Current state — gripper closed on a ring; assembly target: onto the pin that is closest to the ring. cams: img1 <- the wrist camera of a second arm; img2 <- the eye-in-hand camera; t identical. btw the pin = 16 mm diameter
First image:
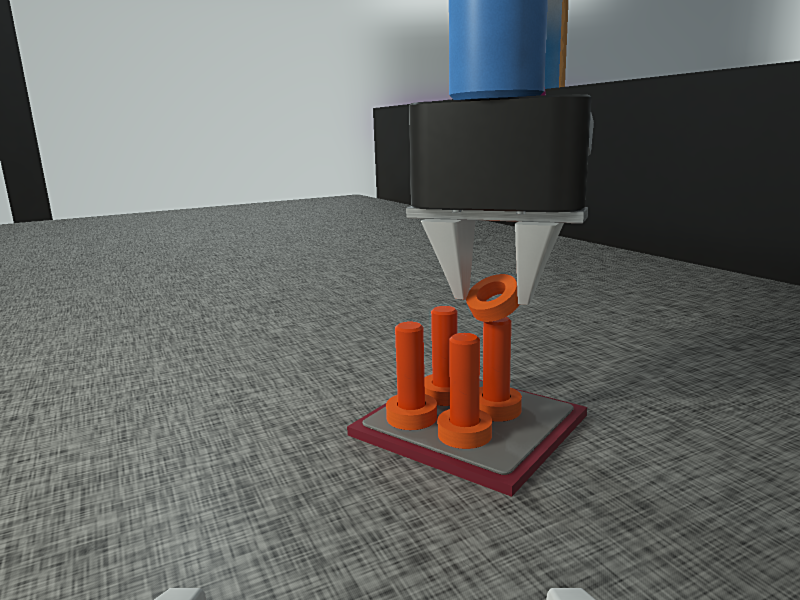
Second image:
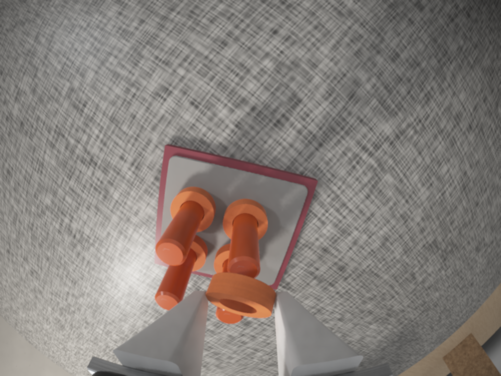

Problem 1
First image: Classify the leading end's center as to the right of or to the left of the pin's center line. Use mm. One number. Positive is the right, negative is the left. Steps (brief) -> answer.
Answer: Leading end at (496, 303), pin at (497, 318)
Gap along the axis ≈ 9.4 mm
Pushed straight on, it lands at (496, 319)
Its miss has a component of 0.6 px to the left
Scale that way ≈ 1.77 px/mm
Offset = 0.6 / 1.77 = 0.3 mm
So: -0.3
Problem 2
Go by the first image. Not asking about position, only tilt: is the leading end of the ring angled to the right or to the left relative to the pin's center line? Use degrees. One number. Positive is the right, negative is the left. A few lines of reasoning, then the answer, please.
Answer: Leading end at (496, 303)
10 mm back along its center line: (490, 290)
If it were straight, that would be at (497, 286)
The difference has a component of 6.5 px to the left
At about 1.81 px/mm, that's 6.5 / 1.81 = 3.6 mm
Its rear end leans asin(3.6 / 10) = 21° that way, so its leading end points to the right
So: 21
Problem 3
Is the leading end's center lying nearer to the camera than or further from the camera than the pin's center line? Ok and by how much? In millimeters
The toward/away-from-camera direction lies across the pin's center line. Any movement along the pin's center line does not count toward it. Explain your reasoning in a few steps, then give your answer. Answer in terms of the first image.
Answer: The first image: leading end at (496, 303), pin at (497, 318)
The second image: leading end at (243, 287), pin at (243, 271)
Let g be the gap along the axis, d the offset away from the first image's camera, and s the offset to the right in the first image
s ≈ -0.4 mm
In the first image it looks 8.3 mm out along the axis: 0.95 g + 0.31 d = 8.3
In the second image it looks 7.6 mm out along the axis: 0.63 g - 0.74 d - 0.22 s = 7.6
Solving: g = 9.4 mm, d = -2.1 mm
So: Nearer, 2.1 mm
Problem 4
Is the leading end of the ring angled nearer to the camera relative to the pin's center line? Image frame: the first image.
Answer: No
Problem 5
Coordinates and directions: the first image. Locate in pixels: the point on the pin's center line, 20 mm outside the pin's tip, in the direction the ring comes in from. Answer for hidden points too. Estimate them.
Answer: (497, 284)
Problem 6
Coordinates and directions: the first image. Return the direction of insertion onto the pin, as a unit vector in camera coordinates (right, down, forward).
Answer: [0.03, 0.96, 0.28]
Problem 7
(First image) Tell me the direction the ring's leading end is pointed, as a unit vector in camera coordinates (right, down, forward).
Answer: [0.44, 0.74, 0.51]
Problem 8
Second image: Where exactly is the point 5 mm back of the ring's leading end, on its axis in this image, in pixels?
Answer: (240, 297)
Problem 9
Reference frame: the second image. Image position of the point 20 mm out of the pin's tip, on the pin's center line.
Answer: (242, 301)
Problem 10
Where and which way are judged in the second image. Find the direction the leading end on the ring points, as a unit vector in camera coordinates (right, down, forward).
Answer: [0.26, -0.67, 0.69]
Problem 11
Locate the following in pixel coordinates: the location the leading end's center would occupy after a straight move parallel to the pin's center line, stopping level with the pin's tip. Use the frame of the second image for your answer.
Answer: (244, 274)
